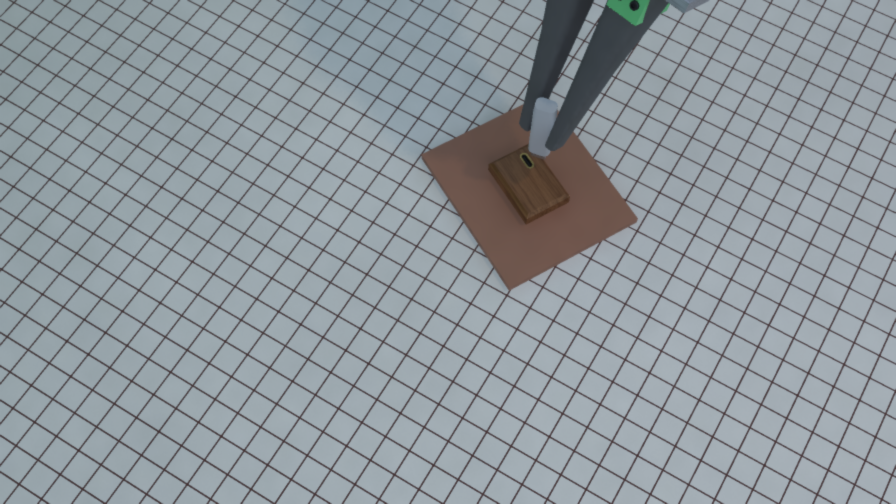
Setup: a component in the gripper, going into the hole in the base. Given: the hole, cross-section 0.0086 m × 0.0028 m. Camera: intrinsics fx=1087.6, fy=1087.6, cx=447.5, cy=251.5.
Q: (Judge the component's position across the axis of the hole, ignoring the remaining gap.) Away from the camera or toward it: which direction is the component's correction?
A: Away from the camera.
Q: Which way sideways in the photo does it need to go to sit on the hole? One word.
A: left
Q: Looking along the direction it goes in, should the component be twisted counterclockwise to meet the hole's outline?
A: No.
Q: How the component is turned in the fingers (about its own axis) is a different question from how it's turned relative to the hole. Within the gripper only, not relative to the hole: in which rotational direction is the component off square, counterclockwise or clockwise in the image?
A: Counterclockwise
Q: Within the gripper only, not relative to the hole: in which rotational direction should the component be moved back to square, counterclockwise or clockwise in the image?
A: Clockwise
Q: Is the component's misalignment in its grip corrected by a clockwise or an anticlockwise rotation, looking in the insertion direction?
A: Clockwise
